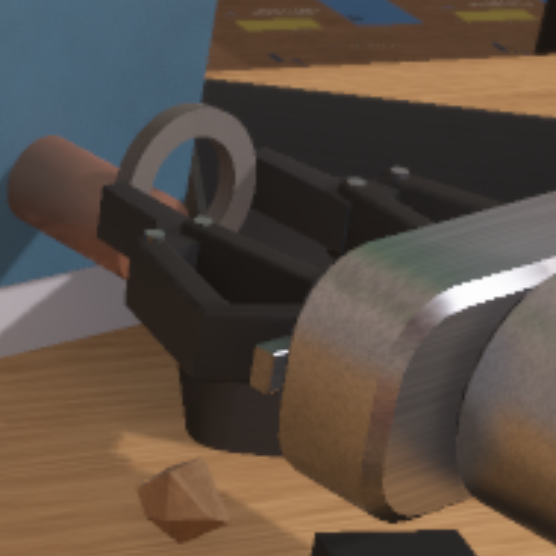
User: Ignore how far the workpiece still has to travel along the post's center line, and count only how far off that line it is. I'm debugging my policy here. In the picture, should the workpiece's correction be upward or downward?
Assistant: Downward

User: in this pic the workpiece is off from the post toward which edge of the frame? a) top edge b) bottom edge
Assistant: a

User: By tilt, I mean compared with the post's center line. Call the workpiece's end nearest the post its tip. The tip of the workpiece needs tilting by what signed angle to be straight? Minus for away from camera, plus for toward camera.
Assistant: +6°

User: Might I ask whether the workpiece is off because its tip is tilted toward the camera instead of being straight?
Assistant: No

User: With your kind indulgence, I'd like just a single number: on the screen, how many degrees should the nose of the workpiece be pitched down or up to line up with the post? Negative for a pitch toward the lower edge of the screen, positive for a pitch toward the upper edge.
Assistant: +3°

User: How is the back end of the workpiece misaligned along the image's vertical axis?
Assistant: Tilted up

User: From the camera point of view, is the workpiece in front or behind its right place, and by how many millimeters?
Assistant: In front, 6.7 mm

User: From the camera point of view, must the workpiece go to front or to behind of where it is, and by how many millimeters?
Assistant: To behind, 6.7 mm
